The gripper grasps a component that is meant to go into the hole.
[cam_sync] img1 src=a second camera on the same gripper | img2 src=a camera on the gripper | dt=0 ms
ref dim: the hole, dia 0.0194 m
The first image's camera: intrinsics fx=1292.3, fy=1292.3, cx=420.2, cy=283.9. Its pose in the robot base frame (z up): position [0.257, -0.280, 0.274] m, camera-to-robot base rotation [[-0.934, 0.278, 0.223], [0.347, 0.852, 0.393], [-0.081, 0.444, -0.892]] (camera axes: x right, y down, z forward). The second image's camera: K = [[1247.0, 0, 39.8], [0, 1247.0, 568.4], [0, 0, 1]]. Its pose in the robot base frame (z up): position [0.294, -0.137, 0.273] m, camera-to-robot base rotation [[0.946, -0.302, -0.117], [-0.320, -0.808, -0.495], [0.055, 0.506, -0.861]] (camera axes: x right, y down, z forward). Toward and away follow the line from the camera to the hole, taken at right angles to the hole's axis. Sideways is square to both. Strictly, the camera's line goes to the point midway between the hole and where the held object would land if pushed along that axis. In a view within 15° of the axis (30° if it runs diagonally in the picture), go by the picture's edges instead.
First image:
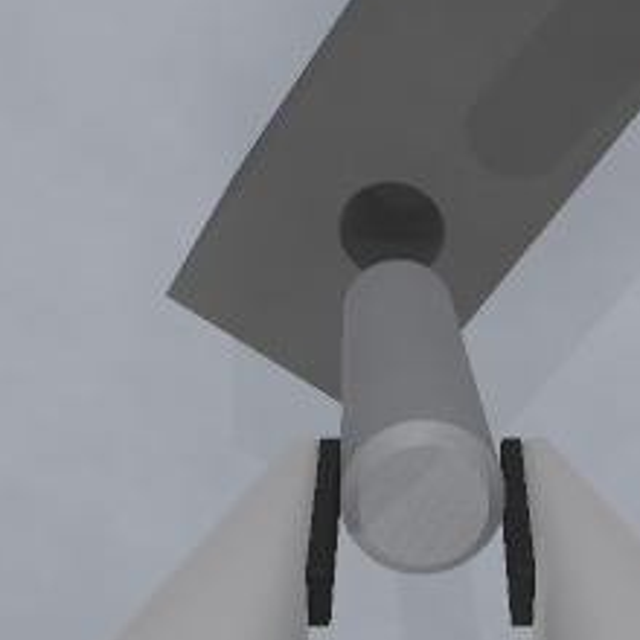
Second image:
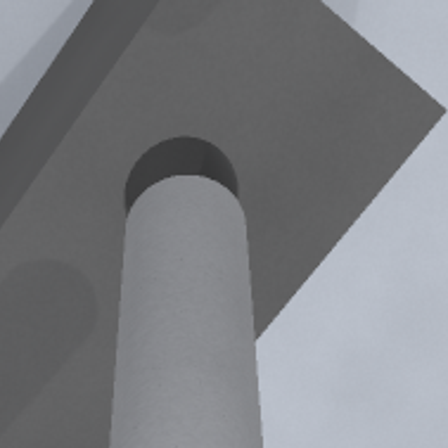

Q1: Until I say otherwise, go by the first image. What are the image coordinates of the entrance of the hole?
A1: x=391, y=231

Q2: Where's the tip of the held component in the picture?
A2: x=397, y=309

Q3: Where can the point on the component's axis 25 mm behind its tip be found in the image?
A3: x=403, y=355

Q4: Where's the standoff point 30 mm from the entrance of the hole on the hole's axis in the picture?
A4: x=372, y=308

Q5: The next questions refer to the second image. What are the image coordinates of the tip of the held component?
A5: x=185, y=225

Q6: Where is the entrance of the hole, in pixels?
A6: x=181, y=196

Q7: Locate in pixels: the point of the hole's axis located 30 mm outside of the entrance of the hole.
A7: x=212, y=246

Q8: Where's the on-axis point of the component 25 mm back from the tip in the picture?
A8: x=185, y=312

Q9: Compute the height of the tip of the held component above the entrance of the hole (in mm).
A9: 26.4 mm

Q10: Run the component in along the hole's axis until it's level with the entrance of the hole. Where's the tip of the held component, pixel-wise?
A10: x=161, y=183

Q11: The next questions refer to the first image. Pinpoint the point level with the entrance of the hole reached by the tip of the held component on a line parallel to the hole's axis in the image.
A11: x=411, y=242

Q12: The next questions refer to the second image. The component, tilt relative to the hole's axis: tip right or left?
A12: Right

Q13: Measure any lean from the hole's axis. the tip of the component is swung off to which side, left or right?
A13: right

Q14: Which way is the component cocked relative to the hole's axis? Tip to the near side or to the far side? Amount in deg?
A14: Near side, 6°

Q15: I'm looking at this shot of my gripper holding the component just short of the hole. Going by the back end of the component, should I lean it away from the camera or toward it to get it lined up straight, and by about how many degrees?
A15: Toward the camera, 6°

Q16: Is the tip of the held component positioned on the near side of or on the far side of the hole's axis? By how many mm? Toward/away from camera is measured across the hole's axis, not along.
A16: Near side, 3.7 mm

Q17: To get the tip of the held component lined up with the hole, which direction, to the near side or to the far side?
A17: Far side

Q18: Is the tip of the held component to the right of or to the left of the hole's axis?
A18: Left

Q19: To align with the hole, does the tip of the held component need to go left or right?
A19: Right
